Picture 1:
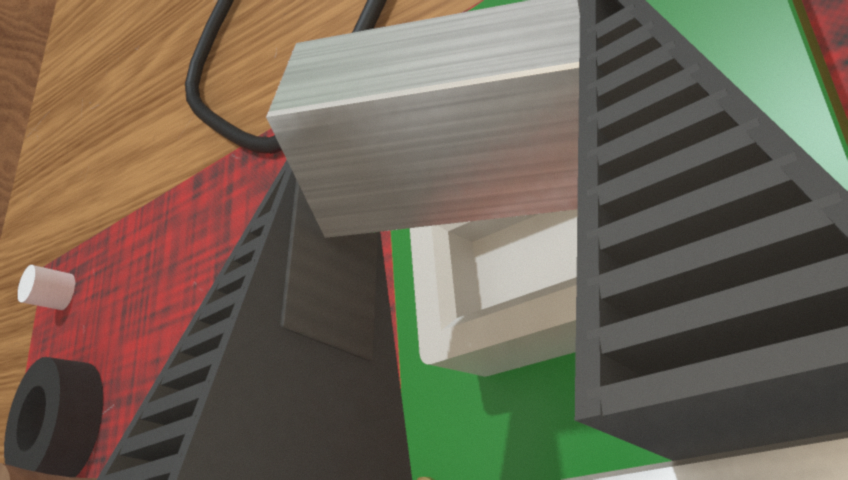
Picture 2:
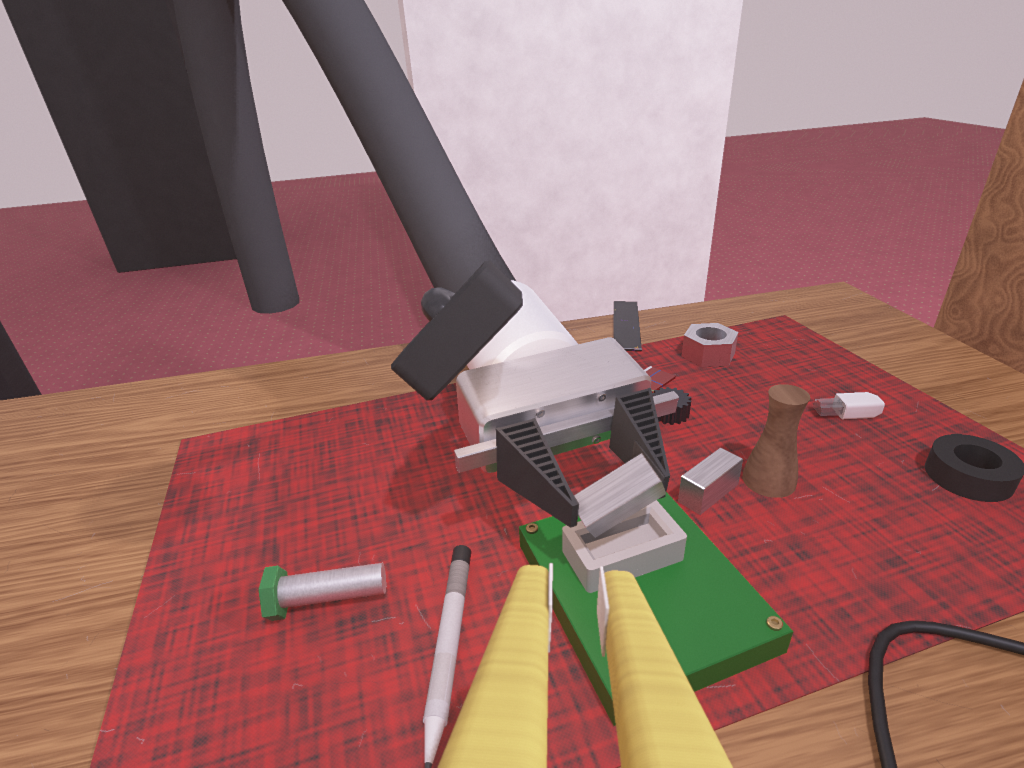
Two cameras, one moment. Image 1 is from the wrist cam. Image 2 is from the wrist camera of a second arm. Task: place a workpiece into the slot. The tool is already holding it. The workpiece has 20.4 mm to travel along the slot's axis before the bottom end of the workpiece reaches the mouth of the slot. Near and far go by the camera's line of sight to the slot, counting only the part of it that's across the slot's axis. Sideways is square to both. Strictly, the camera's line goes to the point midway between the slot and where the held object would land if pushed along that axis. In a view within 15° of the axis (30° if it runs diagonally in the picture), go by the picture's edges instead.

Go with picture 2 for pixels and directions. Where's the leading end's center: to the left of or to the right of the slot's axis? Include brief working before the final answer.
Leading end at (621, 502), slot at (623, 532)
Gap along the axis ≈ 20.4 mm
Pushed straight in, it lands at (619, 533)
Its miss has a component of 3.6 px to the left
Scale that way ≈ 2.1 px/mm
Offset = 3.6 / 2.1 = 1.7 mm
=> left
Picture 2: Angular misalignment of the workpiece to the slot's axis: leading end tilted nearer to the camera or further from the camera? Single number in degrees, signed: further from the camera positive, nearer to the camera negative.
33
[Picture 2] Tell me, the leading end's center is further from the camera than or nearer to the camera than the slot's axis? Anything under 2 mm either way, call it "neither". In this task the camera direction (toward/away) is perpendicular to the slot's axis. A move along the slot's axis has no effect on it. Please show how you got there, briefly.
Picture 2: leading end at (621, 502), slot at (623, 532)
Picture 1: leading end at (472, 183), slot at (541, 232)
Let g be the gap along the axis, d the offset away from picture 2's camera, and s the offset to the right in picture 2
s ≈ -1.7 mm
In picture 2 it looks 13.4 mm out along the axis: 0.71 g + 0.71 d = 13.4
In picture 1 it looks -1.7 mm across the axis (down is positive): 0.98 d + 0.18 s = -1.7
Solving: g = 20.3 mm, d = -1.4 mm
=> neither
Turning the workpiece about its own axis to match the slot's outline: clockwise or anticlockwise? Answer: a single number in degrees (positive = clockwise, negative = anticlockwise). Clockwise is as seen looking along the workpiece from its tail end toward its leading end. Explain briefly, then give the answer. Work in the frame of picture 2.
Across its leading end, its midline runs from (587, 524) to (657, 480)
Matched to the slot, that would run from (586, 523) to (657, 480)
So it's rolled about 0°
=> 0
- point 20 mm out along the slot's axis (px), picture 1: (461, 191)
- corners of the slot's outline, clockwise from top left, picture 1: (440, 228), (649, 135), (674, 237), (449, 315)
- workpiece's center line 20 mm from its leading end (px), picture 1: (437, 52)
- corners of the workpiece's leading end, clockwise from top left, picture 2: (579, 510), (647, 467), (666, 494), (595, 538)
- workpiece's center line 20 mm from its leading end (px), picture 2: (614, 490)
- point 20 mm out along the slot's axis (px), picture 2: (625, 501)
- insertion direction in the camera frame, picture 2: [0.06, 0.85, 0.53]
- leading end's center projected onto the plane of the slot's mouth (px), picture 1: (553, 225)
